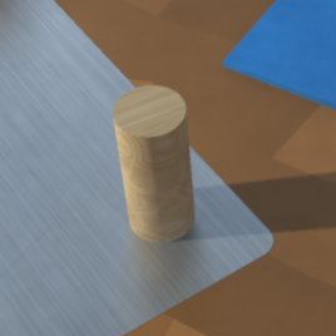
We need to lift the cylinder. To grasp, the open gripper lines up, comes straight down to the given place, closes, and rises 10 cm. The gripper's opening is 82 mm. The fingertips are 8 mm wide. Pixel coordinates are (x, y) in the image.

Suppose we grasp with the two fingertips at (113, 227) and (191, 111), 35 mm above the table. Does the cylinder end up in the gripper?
Yes
